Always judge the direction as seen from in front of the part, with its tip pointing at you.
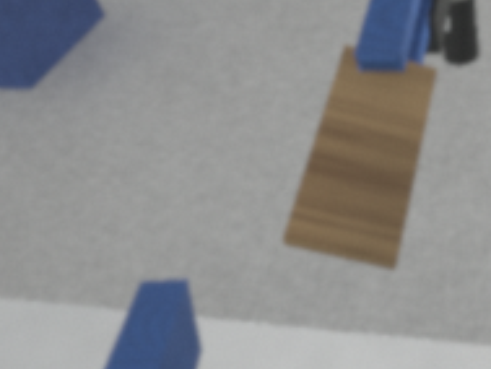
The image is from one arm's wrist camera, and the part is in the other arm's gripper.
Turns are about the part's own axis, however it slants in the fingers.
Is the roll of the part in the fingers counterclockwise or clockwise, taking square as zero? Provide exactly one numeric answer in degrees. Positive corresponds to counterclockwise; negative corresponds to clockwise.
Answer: -19.6
